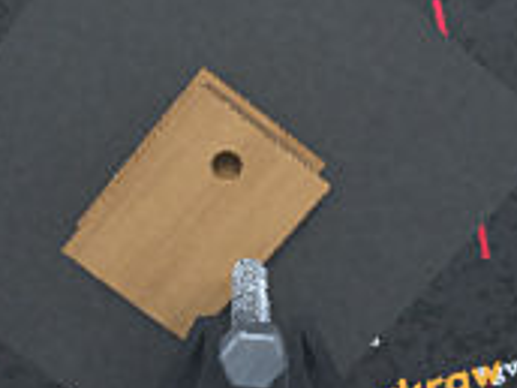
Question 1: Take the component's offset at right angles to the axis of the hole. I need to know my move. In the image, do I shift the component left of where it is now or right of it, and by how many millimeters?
Left of it, 6 mm
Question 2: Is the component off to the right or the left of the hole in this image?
The right
